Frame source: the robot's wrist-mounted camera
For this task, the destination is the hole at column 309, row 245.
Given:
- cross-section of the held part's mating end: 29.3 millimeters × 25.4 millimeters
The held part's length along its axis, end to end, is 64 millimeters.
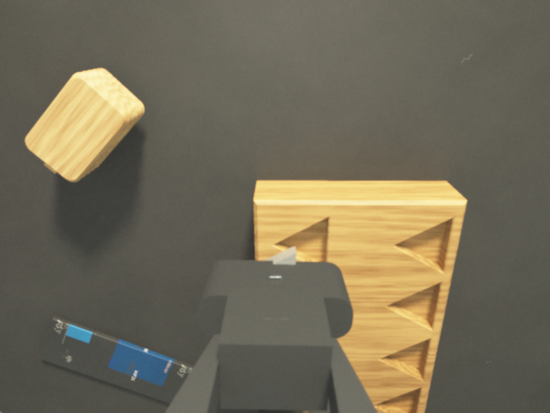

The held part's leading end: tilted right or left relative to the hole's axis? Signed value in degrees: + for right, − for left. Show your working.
Leading end at [274, 270]
50 mm back along its center line: [274, 346]
If it were straight, that would be at [271, 351]
The difference has a component of 3.4 px right
At about 2.97 px/mm, that's 3.4 / 2.97 = 1.1 mm
Its rear end leans asin(1.1 / 50) = 1° that way, so its leading end points left
Answer: -1

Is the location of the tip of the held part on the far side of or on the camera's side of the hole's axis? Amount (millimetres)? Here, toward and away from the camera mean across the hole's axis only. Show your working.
Leading end at [274, 270], hole at [309, 245]
Gap along the axis ≈ 29.0 mm
Pushed straight in, it lands at [276, 239]
Its miss has a component of 7.1 px towards the camera
Scale that way ≈ 1.7 px/mm
Offset = 7.1 / 1.7 = 4.2 mm
Answer: Camera's side, 4.2 mm

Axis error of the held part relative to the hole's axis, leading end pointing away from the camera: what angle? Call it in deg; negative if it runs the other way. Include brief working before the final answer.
Leading end at [274, 270]
50 mm back along its center line: [274, 346]
If it were straight, that would be at [271, 351]
The difference has a component of 5.2 px towards the camera
At about 2.31 px/mm, that's 5.2 / 2.31 = 2.3 mm
Its rear end leans asin(2.3 / 50) = 3° that way, so its leading end points away from the camera
Answer: 3

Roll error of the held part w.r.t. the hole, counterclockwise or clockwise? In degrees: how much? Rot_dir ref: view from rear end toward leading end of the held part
Clockwise, 2°
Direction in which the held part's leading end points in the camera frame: [0.00, -0.36, 0.93]
